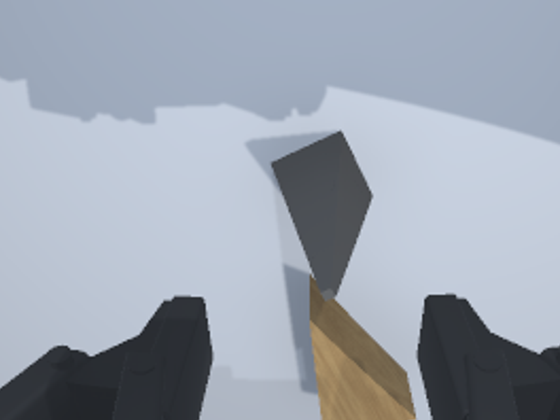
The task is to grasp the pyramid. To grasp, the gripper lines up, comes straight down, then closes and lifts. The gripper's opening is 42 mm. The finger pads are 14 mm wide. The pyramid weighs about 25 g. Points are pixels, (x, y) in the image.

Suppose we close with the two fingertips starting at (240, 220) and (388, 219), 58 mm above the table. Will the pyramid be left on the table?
Yes
